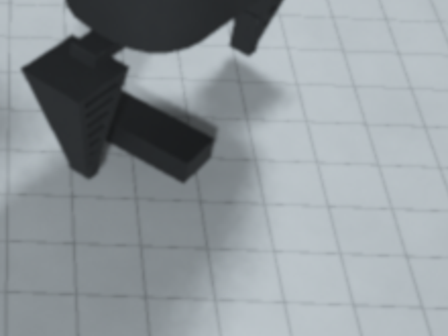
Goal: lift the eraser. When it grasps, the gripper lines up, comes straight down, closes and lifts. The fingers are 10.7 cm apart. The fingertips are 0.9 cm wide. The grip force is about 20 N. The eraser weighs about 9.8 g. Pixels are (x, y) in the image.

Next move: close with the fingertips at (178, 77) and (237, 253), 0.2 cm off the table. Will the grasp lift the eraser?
No.
